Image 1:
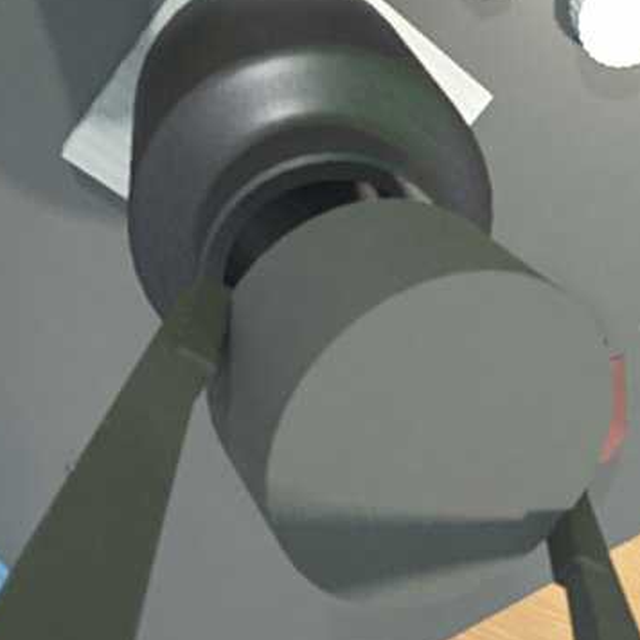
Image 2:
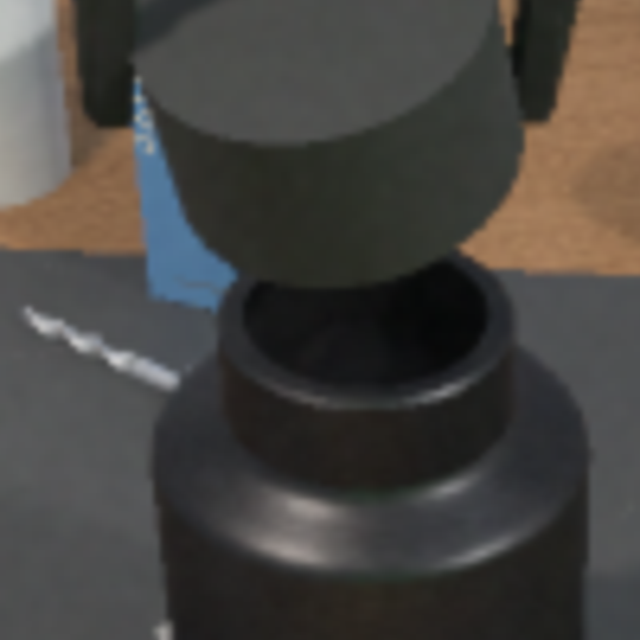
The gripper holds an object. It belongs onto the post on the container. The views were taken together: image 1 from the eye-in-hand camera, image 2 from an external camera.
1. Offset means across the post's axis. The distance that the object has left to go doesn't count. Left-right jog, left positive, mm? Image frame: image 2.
-2 mm
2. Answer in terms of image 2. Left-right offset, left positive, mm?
2 mm
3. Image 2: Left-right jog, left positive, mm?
-2 mm
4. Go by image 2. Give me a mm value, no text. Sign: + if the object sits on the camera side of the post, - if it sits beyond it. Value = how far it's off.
1
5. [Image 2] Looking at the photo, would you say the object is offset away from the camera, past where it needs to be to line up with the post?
No
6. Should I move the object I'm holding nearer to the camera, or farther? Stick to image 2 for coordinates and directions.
I should move it farther.
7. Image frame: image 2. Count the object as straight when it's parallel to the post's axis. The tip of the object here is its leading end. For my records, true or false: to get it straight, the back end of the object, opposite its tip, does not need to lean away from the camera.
False
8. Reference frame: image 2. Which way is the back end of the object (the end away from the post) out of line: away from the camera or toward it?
Toward it
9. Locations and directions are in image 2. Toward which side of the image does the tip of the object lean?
Right
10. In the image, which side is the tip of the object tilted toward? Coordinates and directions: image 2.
Right
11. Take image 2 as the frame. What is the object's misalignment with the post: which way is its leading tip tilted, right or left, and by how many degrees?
Right, 9 degrees
